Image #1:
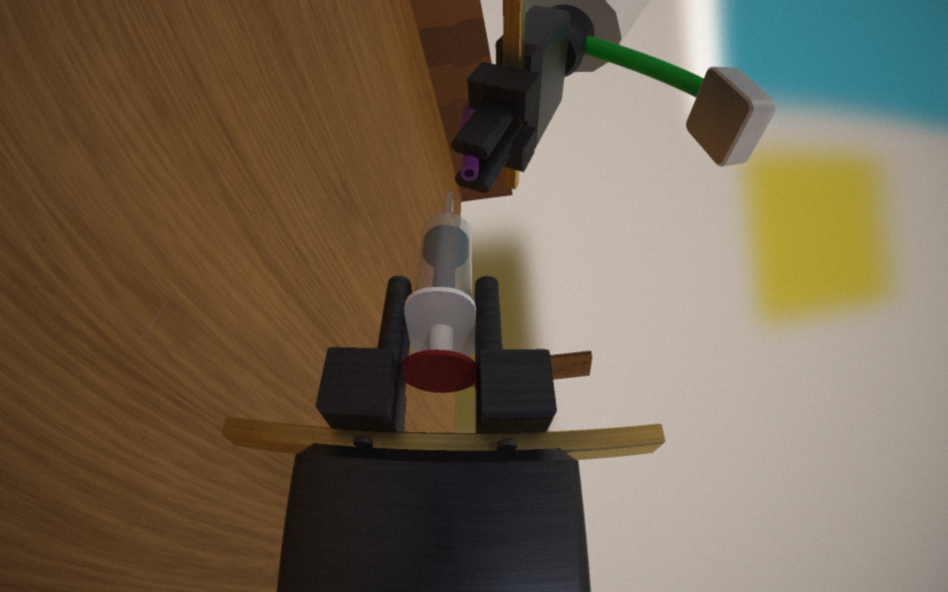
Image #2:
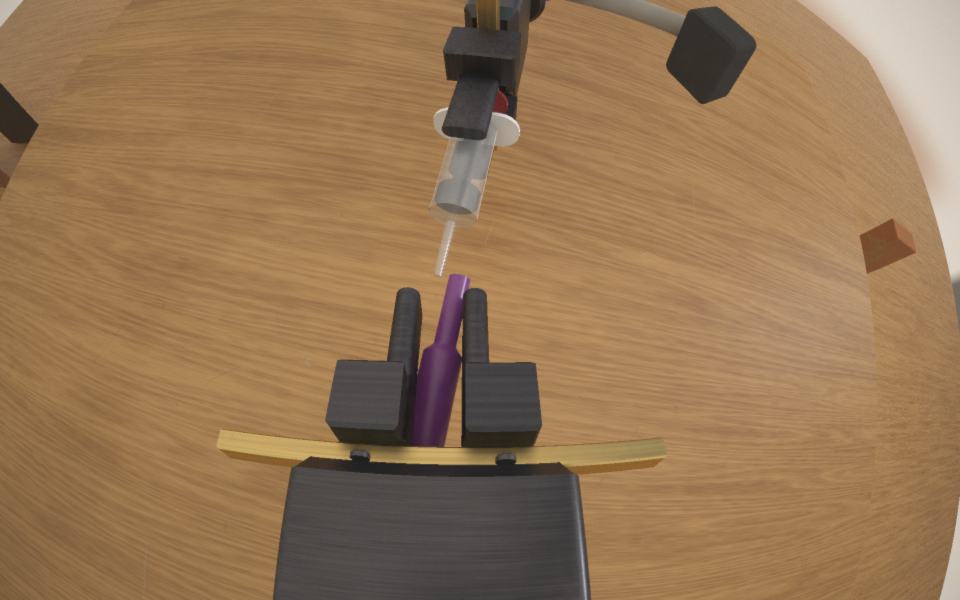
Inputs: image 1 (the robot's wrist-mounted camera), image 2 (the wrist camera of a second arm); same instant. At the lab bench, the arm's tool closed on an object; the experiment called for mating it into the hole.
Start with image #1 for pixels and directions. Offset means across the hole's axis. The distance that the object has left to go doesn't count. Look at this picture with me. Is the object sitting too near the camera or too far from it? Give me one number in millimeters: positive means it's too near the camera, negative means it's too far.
-9.7 mm

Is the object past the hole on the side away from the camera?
Yes

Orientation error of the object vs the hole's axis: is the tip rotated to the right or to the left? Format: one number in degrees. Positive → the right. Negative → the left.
-2

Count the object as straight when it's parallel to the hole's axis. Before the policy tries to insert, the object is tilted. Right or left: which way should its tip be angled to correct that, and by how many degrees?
Right, 2 degrees

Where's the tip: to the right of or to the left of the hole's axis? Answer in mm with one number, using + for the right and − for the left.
-7.5
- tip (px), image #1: x=449, y=194
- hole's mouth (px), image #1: x=469, y=173
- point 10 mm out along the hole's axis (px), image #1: x=468, y=187
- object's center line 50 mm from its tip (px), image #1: x=443, y=283
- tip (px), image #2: x=437, y=276
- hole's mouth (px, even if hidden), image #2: x=459, y=278
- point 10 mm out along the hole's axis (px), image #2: x=465, y=251
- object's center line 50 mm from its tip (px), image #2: x=466, y=161
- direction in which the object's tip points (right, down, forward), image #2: [-0.19, 0.94, -0.28]
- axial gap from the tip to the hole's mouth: 2.4 mm
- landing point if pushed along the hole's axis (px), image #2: x=436, y=282
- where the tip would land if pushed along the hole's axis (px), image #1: x=449, y=191
